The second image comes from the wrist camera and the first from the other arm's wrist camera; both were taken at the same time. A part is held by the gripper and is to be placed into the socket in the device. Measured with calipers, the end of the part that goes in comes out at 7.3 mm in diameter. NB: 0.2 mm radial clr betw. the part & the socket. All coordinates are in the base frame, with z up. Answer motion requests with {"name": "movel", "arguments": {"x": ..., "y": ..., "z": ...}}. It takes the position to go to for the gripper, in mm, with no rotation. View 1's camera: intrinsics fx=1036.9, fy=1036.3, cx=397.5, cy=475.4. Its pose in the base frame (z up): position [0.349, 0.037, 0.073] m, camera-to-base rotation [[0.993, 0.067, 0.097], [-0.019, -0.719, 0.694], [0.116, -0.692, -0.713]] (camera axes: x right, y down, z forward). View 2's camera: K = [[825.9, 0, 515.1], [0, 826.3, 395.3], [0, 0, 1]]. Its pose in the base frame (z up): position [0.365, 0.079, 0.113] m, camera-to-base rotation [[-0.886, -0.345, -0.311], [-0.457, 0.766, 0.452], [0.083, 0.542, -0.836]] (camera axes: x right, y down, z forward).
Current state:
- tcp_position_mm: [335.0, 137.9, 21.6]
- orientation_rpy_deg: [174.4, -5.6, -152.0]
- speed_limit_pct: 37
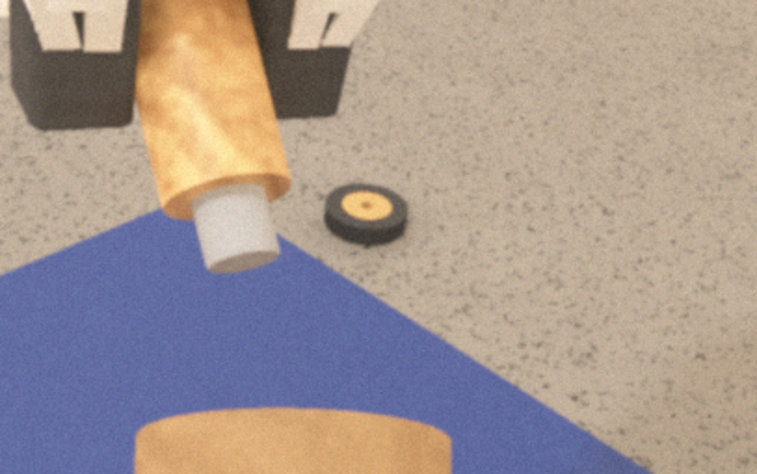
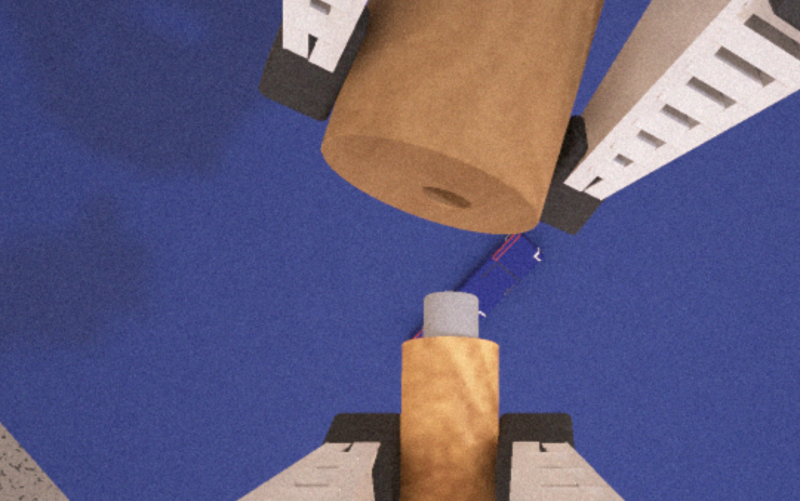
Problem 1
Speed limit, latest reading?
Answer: 37%
